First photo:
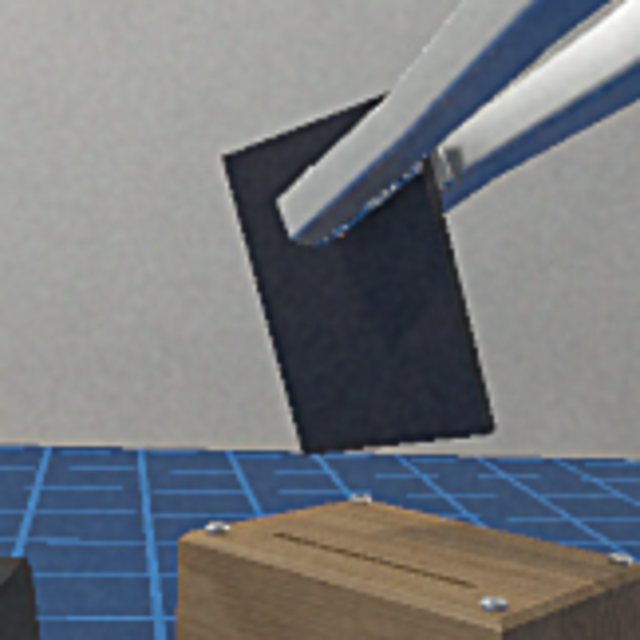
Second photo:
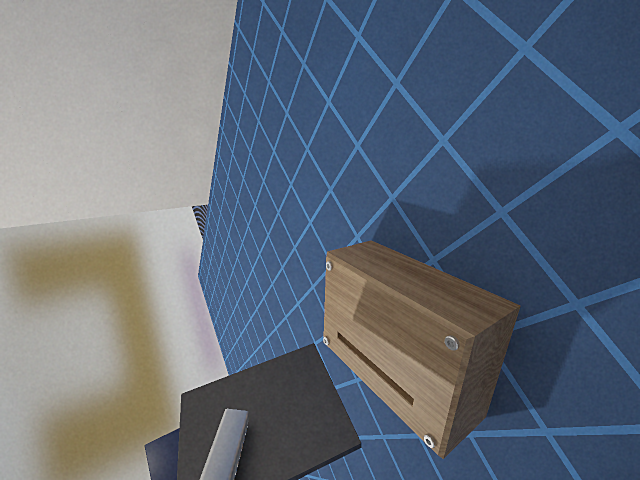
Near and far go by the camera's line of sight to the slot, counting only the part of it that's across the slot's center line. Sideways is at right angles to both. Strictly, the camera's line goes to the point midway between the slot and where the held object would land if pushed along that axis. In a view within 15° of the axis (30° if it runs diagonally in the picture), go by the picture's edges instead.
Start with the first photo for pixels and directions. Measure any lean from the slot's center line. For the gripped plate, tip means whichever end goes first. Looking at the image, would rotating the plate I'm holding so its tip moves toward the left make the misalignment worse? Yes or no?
No

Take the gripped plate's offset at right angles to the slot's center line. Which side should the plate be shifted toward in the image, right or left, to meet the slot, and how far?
Left, 3.0 mm

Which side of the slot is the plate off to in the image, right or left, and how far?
Right, 3.0 mm

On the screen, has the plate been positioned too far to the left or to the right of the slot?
It has been positioned too far to the right.
